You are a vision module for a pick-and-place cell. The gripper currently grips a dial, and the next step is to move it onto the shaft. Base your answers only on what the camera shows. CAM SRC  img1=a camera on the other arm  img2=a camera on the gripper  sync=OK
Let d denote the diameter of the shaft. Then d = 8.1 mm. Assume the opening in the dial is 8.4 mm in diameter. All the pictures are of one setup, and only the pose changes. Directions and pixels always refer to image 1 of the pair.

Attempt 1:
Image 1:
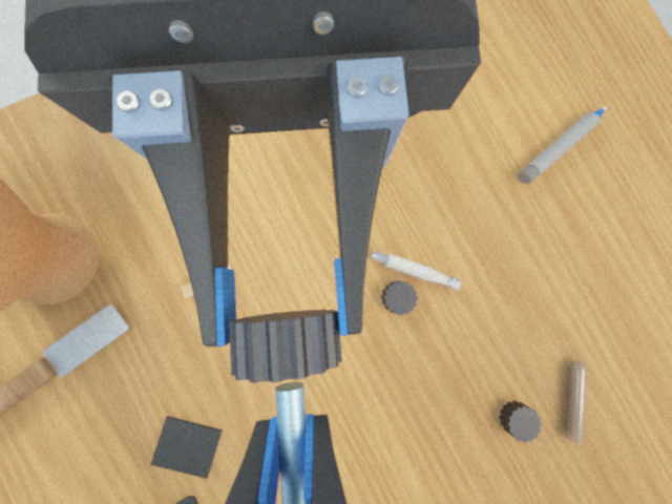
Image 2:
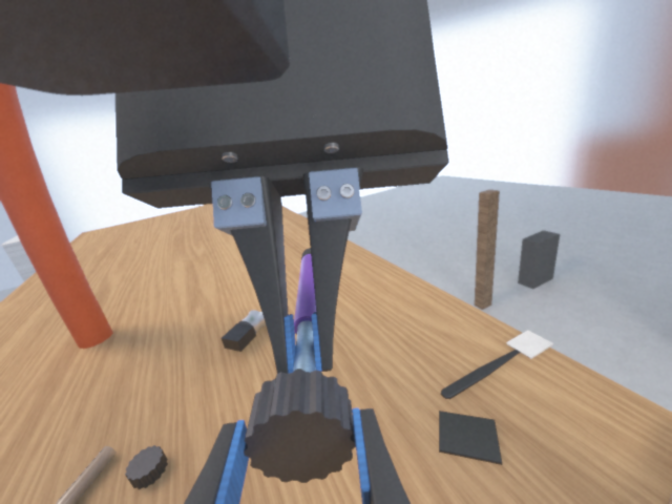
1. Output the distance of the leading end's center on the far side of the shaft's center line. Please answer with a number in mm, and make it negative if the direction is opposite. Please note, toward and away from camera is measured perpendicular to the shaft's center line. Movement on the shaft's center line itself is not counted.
-0.1
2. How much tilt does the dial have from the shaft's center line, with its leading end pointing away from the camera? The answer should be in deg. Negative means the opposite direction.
0
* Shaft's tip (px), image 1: (289, 386)
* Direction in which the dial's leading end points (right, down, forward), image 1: [0.08, 0.99, -0.11]

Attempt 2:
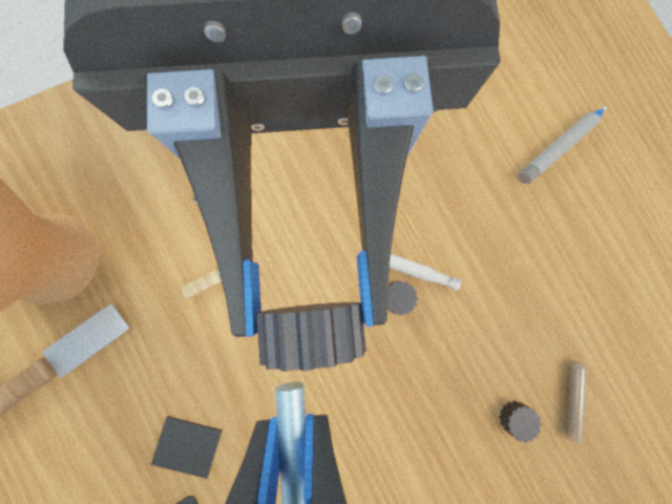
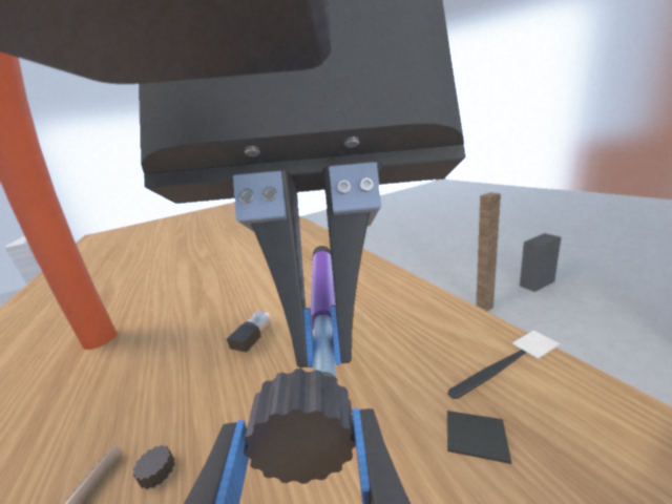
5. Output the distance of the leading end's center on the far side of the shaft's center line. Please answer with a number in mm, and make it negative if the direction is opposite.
0.7
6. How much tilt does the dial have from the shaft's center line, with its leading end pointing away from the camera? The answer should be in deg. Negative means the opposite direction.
0
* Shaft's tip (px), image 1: (289, 386)
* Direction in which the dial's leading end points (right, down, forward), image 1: [0.09, 0.99, -0.11]

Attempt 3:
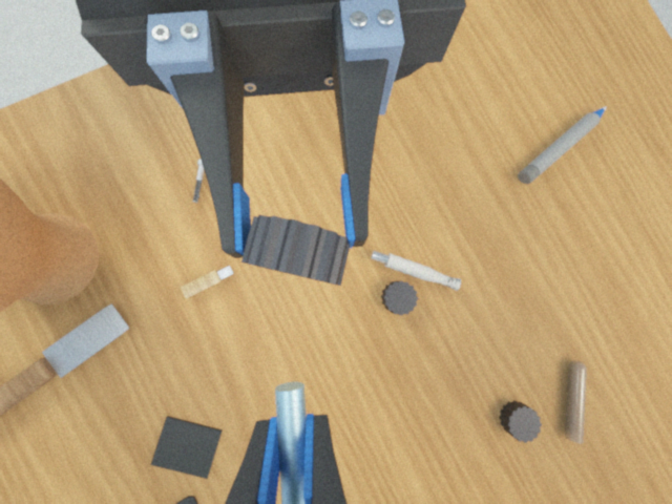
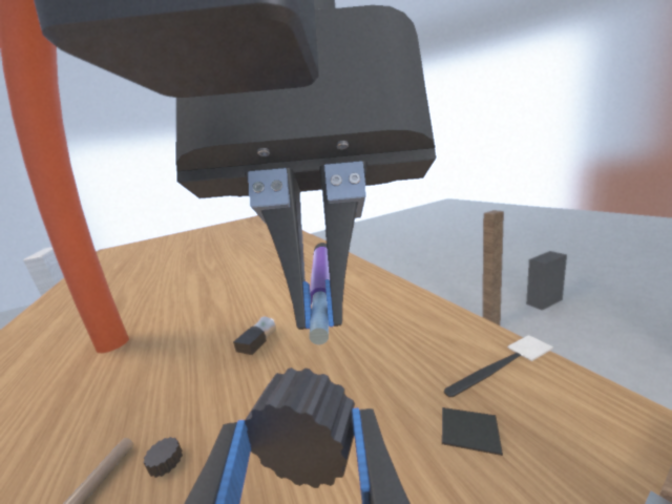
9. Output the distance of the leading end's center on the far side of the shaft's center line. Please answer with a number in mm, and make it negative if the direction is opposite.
3.4
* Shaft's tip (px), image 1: (289, 386)
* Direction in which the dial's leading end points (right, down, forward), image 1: [-0.23, 0.97, -0.11]

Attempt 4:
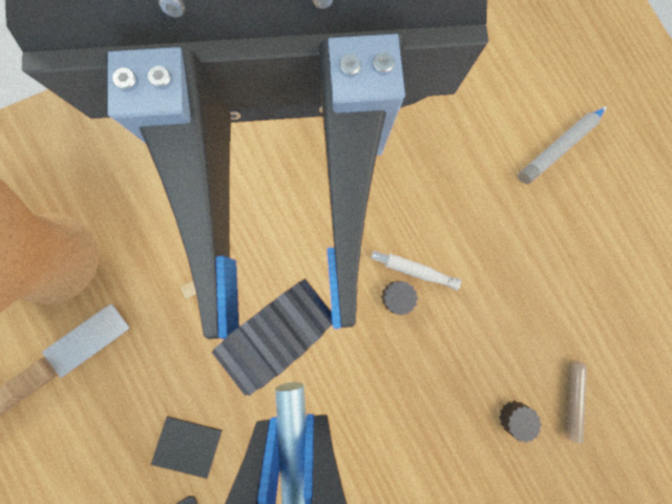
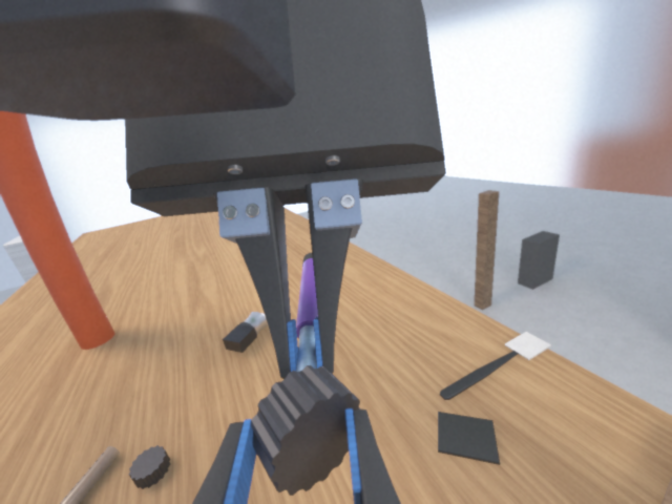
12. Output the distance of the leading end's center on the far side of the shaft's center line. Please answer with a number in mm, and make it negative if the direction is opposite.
-4.5
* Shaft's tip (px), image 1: (289, 386)
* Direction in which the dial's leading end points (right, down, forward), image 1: [0.63, 0.78, -0.05]
